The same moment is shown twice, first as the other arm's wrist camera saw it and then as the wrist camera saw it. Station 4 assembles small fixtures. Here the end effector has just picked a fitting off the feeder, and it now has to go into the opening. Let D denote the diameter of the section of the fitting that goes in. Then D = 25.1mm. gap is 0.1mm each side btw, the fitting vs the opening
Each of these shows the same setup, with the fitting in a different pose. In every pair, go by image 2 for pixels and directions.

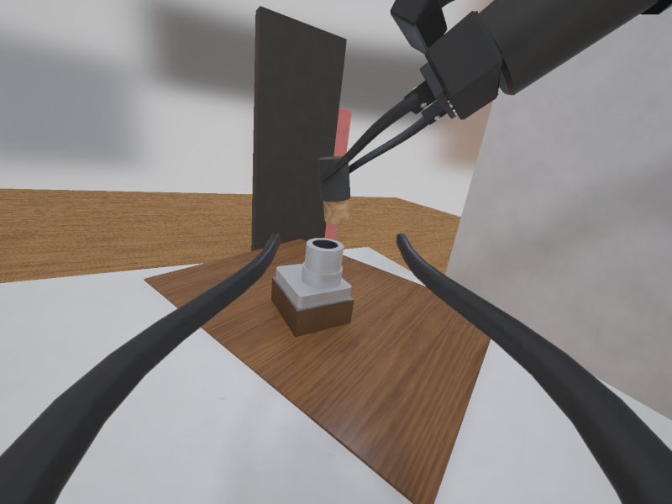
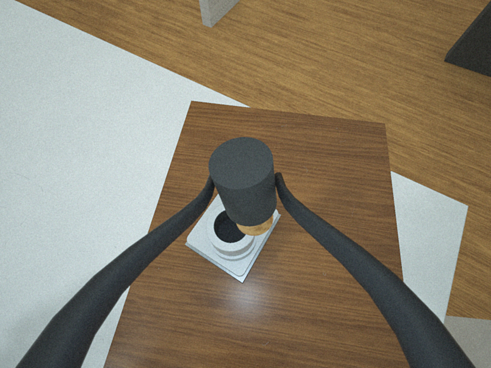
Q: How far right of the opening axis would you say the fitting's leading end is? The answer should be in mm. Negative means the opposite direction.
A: 17.0
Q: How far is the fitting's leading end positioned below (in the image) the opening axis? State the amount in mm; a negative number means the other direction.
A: 1.3
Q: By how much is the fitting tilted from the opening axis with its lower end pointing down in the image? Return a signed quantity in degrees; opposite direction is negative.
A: 8
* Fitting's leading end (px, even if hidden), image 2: (254, 218)
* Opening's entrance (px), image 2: (231, 225)
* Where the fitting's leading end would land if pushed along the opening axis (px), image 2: (253, 227)
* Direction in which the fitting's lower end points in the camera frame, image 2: [0.14, 0.53, 0.83]
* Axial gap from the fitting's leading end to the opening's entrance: 22.2 mm

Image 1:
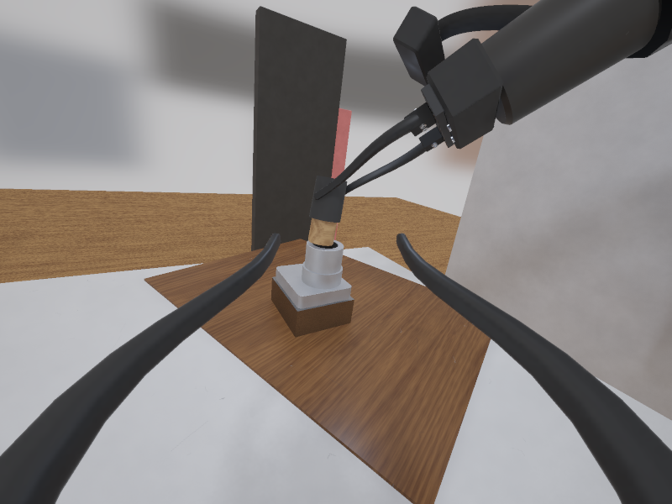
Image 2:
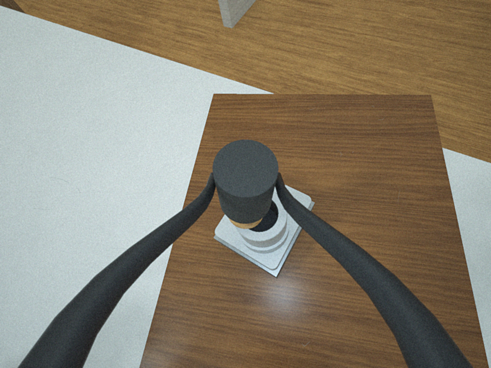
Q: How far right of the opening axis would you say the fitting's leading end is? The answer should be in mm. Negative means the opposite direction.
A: -8.5
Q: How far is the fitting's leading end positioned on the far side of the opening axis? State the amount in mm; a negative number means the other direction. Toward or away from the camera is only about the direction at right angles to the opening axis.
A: 3.5
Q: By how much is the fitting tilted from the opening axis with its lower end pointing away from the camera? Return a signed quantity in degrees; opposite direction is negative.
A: 3
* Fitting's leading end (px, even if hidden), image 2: (245, 211)
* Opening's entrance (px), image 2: (259, 213)
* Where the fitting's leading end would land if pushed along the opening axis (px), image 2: (246, 213)
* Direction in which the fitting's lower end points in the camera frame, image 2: [0.00, 0.42, 0.91]
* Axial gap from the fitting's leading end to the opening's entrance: 3.6 mm

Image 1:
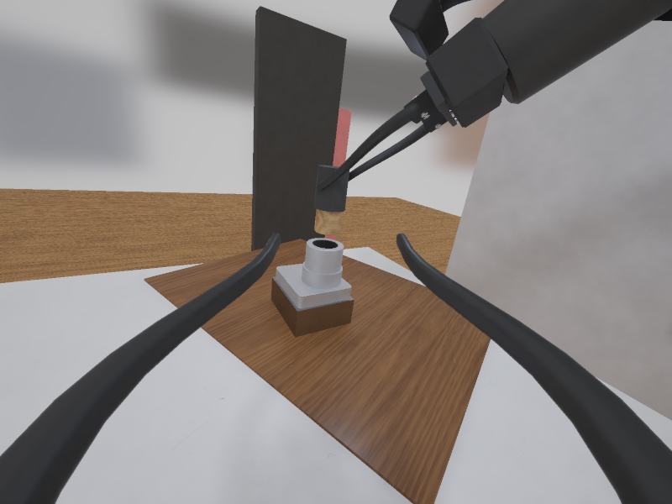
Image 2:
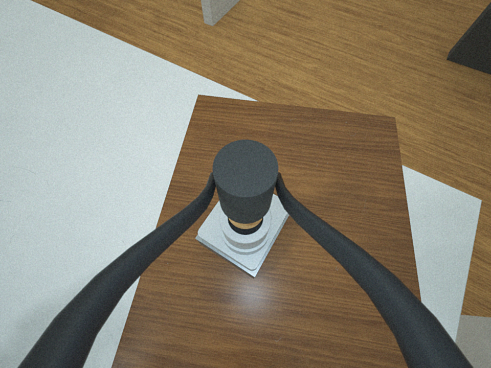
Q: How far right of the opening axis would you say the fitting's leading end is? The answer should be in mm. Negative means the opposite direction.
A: 0.0
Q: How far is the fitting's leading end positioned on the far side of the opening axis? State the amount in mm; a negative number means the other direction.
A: 0.0
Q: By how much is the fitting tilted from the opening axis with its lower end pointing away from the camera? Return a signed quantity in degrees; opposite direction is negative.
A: 0
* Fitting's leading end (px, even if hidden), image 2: (245, 211)
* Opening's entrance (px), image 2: (245, 217)
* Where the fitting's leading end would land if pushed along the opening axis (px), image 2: (245, 217)
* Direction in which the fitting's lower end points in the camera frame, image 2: [0.00, 0.42, 0.91]
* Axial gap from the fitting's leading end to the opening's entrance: 13.4 mm

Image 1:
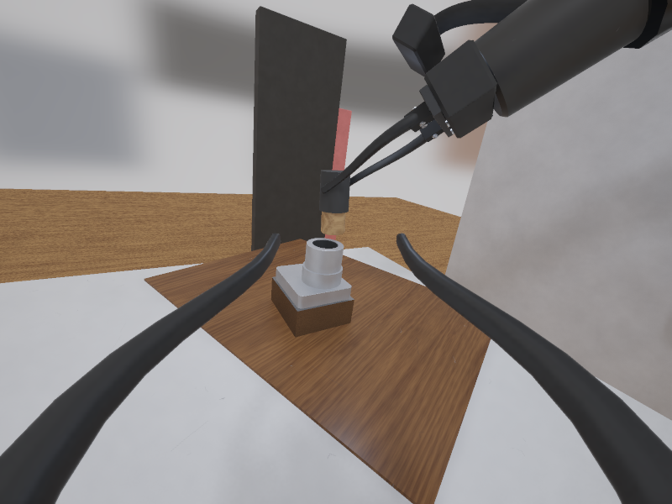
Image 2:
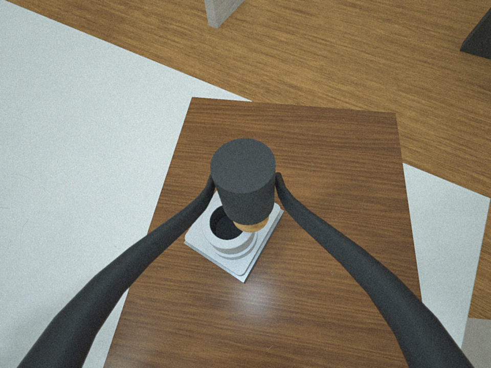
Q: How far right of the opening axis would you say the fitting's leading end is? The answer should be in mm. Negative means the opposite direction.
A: 16.4
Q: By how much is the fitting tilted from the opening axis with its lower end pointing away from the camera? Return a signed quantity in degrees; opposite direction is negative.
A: -4
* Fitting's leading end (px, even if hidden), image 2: (250, 215)
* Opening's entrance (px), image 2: (227, 221)
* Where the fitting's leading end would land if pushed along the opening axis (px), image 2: (251, 218)
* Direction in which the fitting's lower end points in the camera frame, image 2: [0.08, 0.48, 0.87]
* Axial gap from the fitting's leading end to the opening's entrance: 8.9 mm

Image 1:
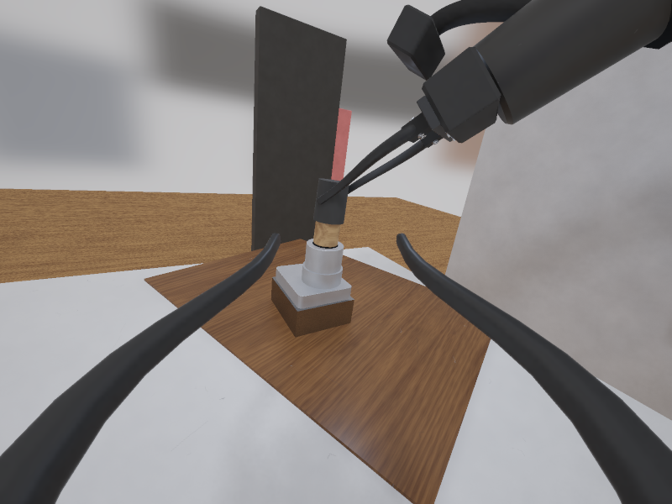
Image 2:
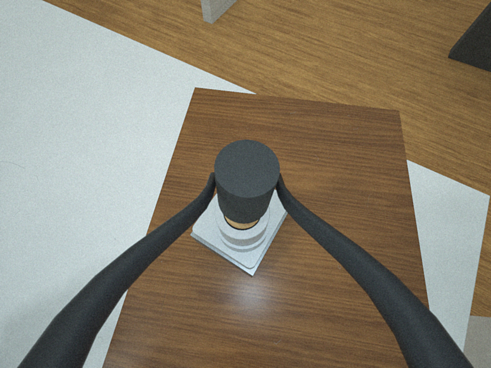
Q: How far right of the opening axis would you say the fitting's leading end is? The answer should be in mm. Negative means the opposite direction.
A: 0.0
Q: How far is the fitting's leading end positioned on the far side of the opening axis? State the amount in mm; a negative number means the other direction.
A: 0.0
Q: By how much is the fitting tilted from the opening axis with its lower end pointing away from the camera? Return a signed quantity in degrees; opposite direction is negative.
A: 0
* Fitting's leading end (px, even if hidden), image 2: (242, 211)
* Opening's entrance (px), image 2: (242, 211)
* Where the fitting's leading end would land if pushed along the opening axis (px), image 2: (242, 211)
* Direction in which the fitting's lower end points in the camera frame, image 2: [-0.05, 0.42, 0.91]
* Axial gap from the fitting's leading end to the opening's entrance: 0.7 mm

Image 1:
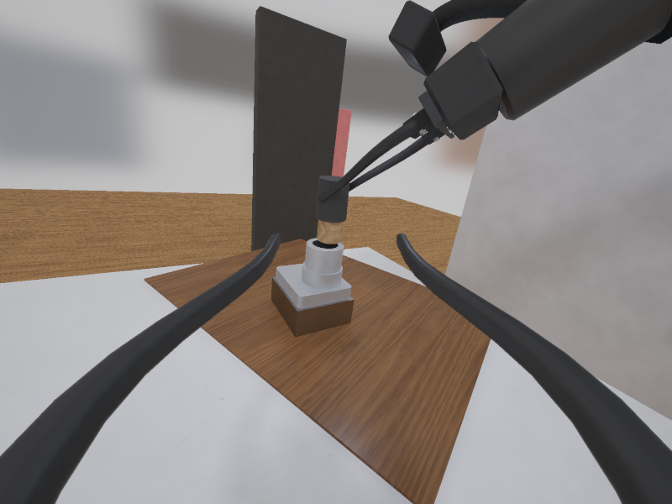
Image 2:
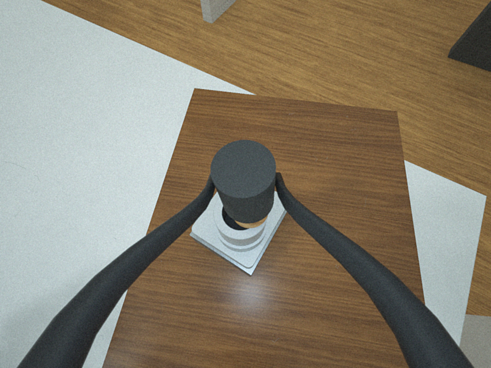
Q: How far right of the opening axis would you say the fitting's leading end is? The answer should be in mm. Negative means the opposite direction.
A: 6.6
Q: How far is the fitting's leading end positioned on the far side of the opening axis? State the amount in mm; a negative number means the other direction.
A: -0.2
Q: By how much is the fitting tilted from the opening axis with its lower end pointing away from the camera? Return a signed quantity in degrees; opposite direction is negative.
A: 0
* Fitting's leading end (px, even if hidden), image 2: (250, 210)
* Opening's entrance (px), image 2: (240, 211)
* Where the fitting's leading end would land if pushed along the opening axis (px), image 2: (250, 212)
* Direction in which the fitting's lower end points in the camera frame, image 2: [0.07, 0.41, 0.91]
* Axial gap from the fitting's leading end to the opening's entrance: 3.3 mm
